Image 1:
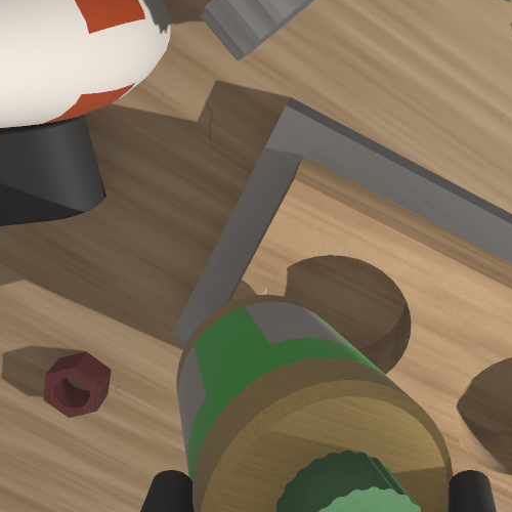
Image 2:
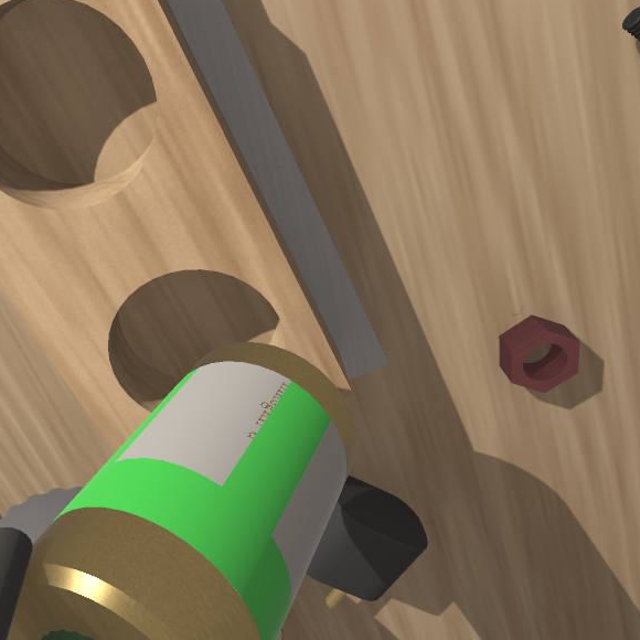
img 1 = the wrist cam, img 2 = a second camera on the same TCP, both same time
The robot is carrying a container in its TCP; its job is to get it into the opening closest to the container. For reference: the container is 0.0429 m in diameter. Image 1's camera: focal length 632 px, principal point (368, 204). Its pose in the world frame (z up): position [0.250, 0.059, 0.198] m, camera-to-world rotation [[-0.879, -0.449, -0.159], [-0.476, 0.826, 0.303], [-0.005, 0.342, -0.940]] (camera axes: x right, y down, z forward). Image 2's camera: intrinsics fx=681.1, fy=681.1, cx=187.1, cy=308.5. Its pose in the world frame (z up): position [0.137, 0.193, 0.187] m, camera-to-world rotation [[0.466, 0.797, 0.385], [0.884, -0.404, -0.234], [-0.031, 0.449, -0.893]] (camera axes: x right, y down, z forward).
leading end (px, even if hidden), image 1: (259, 372)
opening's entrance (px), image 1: (333, 326)
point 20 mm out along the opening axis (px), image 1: (329, 365)
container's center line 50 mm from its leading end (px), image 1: (303, 453)
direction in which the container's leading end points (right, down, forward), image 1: [-0.33, -0.06, 0.94]
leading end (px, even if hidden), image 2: (269, 418)
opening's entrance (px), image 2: (196, 351)
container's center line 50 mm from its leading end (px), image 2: (168, 572)
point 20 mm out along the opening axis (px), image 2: (195, 395)
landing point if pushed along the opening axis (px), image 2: (264, 377)
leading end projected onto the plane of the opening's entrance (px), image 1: (269, 336)
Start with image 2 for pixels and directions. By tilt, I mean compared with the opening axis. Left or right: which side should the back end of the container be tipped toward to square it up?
Right
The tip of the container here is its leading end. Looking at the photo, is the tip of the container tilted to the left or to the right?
To the right.
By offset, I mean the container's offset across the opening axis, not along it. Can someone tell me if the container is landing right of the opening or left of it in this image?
It's landing right of it.
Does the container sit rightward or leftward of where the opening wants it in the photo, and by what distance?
Rightward, 17 mm
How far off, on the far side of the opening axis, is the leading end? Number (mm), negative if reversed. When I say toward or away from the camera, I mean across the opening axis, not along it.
9
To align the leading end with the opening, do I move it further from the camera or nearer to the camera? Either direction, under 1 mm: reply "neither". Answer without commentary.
nearer
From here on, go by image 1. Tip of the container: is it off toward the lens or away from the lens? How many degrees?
Away from the lens, 20°
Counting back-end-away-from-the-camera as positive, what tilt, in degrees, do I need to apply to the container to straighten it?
20 degrees
